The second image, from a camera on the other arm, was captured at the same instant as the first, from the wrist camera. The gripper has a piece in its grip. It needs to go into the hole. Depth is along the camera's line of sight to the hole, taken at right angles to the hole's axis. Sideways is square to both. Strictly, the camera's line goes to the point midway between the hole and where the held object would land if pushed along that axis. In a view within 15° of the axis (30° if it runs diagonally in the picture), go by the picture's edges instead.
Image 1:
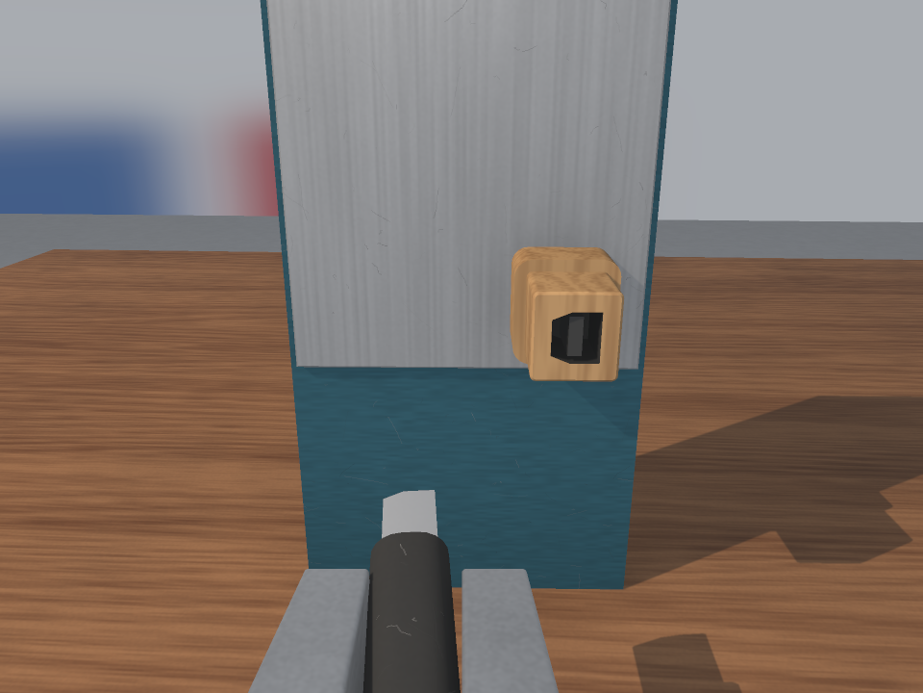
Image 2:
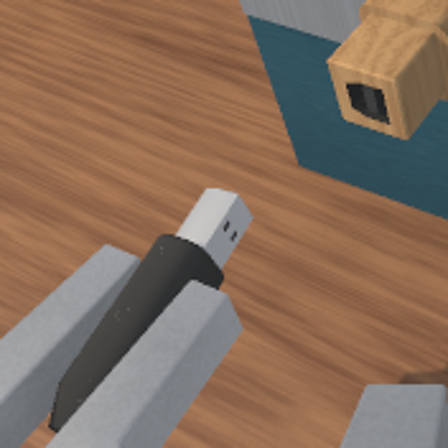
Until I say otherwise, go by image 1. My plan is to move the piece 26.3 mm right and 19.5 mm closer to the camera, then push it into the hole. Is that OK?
Not yet. Swing the piece's tail end 5° left and 7° closer to the camera, pivoting on its leading end. Then make that move, and slide it straight in.
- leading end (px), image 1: [409, 512]
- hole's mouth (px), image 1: [576, 338]
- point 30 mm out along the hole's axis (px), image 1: [612, 424]
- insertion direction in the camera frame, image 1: [0.02, -0.34, 0.94]
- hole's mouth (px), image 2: [367, 101]
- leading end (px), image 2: [229, 200]
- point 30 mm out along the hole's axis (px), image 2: [256, 234]
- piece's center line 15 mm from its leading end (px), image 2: [184, 270]
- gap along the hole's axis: 14.9 mm
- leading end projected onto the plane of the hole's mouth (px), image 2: [279, 145]
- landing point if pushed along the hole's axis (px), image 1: [417, 461]
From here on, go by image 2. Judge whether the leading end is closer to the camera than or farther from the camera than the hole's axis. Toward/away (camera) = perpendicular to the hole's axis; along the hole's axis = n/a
farther
